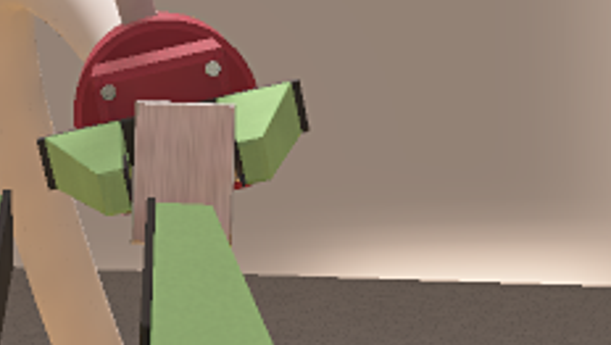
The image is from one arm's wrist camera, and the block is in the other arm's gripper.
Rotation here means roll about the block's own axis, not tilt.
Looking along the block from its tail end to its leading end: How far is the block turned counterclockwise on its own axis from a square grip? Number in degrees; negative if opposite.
+15

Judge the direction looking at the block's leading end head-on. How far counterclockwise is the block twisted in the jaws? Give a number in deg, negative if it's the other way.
-15

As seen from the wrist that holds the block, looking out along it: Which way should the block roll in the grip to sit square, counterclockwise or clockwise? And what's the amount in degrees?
15° clockwise
